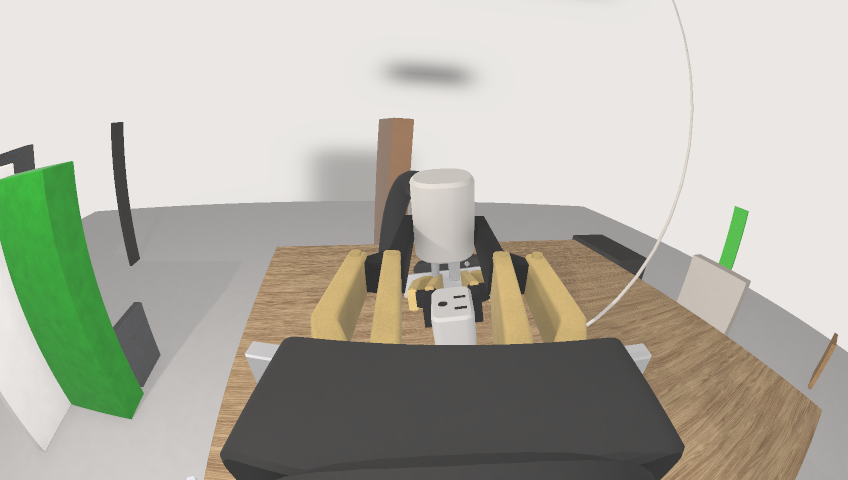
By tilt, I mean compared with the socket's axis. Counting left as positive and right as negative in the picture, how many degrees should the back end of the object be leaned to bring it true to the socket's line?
5°
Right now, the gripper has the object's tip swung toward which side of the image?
Left
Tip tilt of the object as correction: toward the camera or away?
As correction, the tip should be tilted 6° toward the camera.
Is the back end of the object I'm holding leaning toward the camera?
Yes.
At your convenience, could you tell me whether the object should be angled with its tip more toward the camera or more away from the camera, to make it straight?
Toward
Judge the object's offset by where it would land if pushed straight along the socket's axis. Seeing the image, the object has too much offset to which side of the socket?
The left
